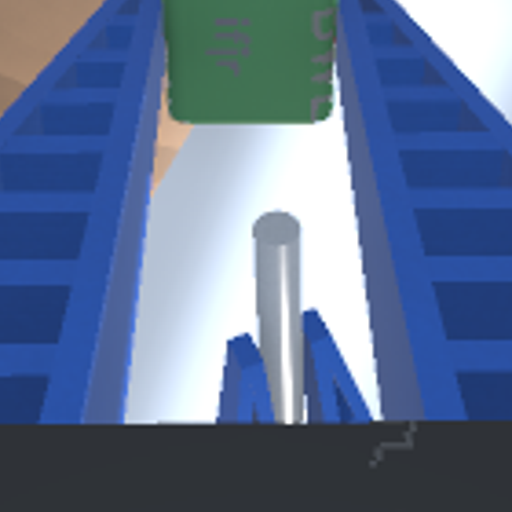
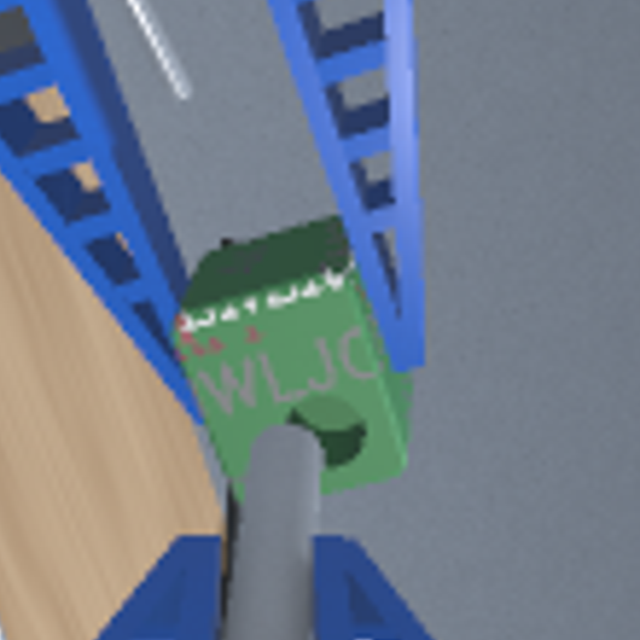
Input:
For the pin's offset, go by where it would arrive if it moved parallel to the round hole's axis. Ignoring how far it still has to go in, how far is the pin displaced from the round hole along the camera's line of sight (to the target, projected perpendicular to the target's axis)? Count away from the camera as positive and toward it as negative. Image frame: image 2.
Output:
-9.1 mm

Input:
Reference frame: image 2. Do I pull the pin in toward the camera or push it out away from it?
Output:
Push it out away from the camera, 9.1 mm.

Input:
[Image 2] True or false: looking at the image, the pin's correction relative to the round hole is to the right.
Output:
True

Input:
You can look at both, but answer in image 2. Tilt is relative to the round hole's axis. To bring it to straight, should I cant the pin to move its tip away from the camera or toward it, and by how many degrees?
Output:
Tip away from the camera, 3°

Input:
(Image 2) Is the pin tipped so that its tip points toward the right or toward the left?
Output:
Its tip points toward the left.

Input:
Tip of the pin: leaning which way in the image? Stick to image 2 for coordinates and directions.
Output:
Left

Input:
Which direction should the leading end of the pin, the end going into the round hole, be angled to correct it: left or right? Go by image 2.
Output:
right
